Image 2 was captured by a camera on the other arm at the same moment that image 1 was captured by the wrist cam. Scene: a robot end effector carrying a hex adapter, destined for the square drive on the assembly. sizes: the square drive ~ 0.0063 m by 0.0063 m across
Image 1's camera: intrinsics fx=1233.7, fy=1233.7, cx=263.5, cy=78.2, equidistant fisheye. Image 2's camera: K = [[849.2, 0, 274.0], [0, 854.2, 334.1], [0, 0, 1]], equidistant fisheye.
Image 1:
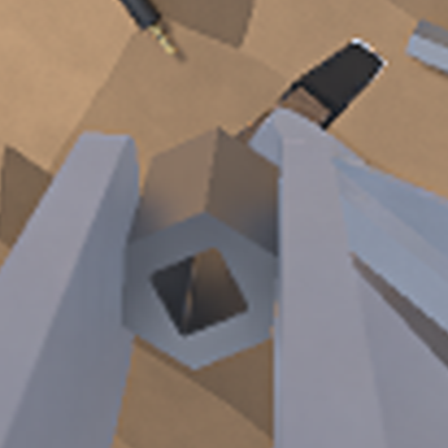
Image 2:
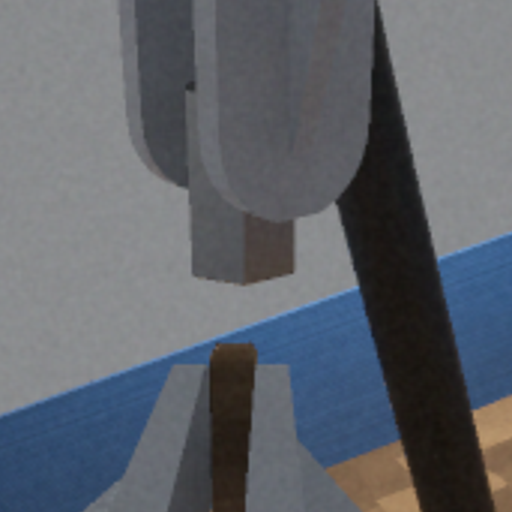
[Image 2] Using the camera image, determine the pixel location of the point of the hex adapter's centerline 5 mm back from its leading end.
(241, 230)
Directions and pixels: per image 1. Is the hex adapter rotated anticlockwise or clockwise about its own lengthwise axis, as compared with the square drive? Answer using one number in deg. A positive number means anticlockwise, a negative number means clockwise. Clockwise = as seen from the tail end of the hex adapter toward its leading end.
-26
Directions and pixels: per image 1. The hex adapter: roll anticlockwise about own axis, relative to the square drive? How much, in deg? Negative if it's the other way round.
-26
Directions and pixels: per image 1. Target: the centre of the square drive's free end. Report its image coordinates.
(226, 182)
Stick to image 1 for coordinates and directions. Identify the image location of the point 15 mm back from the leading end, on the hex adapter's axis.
(205, 251)
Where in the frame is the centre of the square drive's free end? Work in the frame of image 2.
(233, 345)
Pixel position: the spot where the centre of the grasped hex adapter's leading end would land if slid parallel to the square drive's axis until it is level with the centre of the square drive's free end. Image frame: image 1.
(235, 175)
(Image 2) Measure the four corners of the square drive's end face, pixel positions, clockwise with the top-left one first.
(216, 341), (253, 341), (252, 349), (213, 349)
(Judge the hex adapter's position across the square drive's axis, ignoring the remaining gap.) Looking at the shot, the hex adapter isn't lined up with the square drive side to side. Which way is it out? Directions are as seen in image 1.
Right
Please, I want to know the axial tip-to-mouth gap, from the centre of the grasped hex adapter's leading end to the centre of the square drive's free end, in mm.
11.0
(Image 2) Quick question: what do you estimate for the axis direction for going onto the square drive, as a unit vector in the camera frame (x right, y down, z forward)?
[0.00, 0.98, 0.20]
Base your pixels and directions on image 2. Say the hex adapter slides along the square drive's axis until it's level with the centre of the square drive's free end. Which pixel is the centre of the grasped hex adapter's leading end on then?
(242, 346)
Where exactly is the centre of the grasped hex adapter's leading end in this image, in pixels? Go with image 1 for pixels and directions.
(213, 195)
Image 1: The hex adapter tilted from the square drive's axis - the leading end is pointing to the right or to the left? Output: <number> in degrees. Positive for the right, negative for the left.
-10
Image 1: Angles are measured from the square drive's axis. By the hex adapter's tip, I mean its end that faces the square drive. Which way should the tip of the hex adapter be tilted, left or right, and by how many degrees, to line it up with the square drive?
Right, 10 degrees
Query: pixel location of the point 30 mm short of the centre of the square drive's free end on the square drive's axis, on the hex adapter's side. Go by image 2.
(232, 122)
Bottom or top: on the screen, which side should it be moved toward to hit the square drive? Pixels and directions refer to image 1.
bottom
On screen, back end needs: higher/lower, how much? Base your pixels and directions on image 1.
Higher, 9°
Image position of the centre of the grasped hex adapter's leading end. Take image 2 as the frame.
(242, 265)
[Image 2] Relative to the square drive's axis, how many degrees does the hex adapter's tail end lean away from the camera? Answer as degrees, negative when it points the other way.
-13
